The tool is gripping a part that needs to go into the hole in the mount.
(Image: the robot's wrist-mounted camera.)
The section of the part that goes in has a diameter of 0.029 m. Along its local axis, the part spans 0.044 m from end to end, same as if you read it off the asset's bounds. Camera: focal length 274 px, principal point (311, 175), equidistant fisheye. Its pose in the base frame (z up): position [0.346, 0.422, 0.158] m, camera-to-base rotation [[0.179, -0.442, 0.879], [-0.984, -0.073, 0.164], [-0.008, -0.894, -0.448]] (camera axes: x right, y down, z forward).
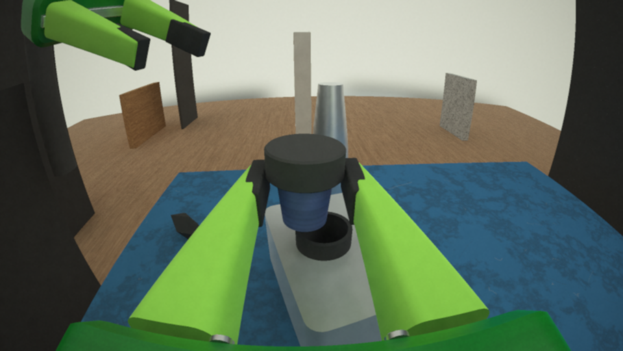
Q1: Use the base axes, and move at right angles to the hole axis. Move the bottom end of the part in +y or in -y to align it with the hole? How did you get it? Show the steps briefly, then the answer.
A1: Move right ≈ 11.3 mm, along [0.17, -0.99, 0.00]
Move away from the camera ≈ 4.8 mm, along [0.99, 0.17, 0.00]
y: 11.3 × -0.99 + 4.8 × 0.17 = -10.4 mm
=> -y

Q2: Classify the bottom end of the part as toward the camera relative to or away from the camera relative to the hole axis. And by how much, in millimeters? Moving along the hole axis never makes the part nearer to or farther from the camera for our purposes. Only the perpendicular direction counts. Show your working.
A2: Bottom at (304, 218), hole at (323, 227)
Gap along the axis ≈ 10.2 mm
Pushed straight in, it lands at (304, 232)
Its miss has a component of 4.9 px toward the camera
Scale that way ≈ 1.03 px/mm
Offset = 4.9 / 1.03 = 4.8 mm
=> toward, 4.8 mm

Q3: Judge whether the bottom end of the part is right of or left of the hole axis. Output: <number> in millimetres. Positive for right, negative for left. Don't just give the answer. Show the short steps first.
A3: Bottom at (304, 218), hole at (323, 227)
Gap along the axis ≈ 10.2 mm
Pushed straight in, it lands at (304, 232)
Its miss has a component of 19.0 px left
Scale that way ≈ 1.68 px/mm
Offset = 19.0 / 1.68 = 11.3 mm
=> -11.3

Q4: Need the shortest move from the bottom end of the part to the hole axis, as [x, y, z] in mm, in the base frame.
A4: [6.6, -10.3, 0.0]

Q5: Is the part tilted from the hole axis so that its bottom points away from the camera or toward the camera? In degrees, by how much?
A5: 0°

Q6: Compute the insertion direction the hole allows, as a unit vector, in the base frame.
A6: [0.00, 0.00, -1.00]

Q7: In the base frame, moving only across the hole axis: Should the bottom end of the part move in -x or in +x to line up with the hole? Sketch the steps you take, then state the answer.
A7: Move right ≈ 11.3 mm, along [0.17, -0.99, 0.00]
Move away from the camera ≈ 4.8 mm, along [0.99, 0.17, 0.00]
x: 11.3 × 0.17 + 4.8 × 0.99 = 6.7 mm
=> +x

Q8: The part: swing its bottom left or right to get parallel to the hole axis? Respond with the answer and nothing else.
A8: right
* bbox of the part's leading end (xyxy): [282, 206, 326, 231]
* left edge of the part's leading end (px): (282, 217)
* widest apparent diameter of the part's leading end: 44 px
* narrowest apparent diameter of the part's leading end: 25 px
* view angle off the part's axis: 54°
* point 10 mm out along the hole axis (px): (324, 213)
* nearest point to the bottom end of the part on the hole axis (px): (324, 213)
